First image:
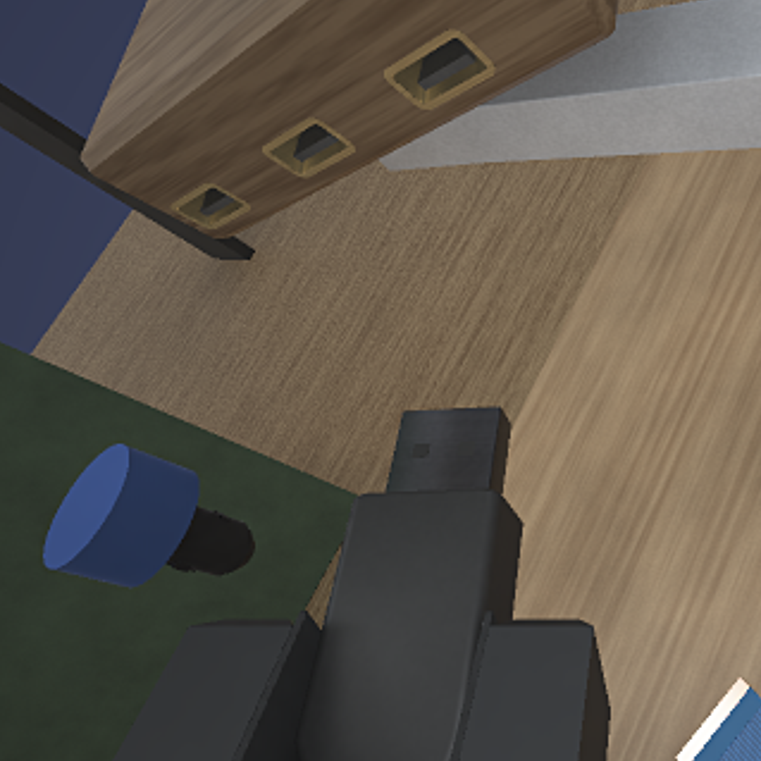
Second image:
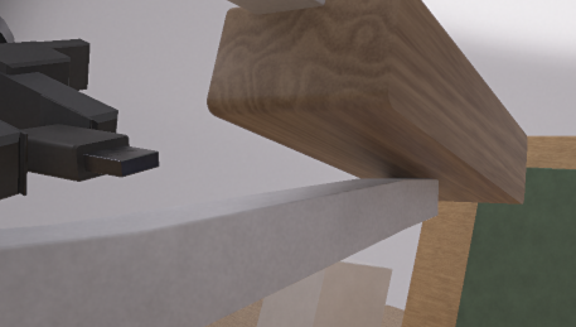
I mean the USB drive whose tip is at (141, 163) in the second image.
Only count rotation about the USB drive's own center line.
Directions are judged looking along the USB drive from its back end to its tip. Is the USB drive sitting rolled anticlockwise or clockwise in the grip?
Anticlockwise
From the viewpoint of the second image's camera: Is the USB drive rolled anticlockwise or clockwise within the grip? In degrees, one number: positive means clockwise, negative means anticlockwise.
4
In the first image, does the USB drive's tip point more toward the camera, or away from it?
Away
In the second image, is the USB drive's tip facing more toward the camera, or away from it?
Toward
